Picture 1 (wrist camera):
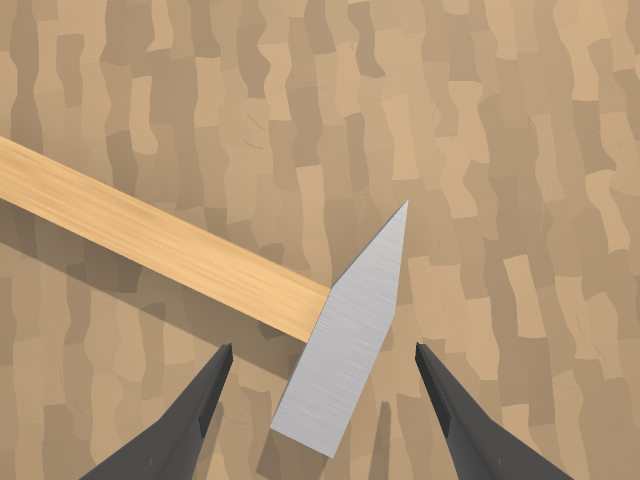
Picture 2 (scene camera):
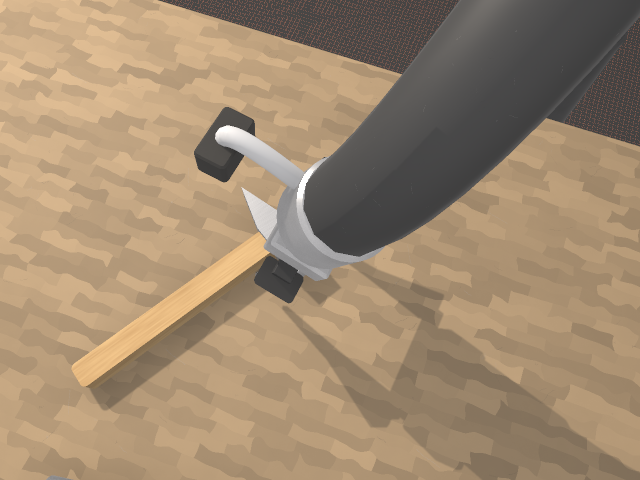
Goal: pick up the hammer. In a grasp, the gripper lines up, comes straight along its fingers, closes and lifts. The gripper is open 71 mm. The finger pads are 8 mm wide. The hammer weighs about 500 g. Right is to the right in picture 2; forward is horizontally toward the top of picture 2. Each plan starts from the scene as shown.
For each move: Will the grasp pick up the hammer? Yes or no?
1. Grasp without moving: No
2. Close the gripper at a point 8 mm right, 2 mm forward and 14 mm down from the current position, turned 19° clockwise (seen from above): Yes
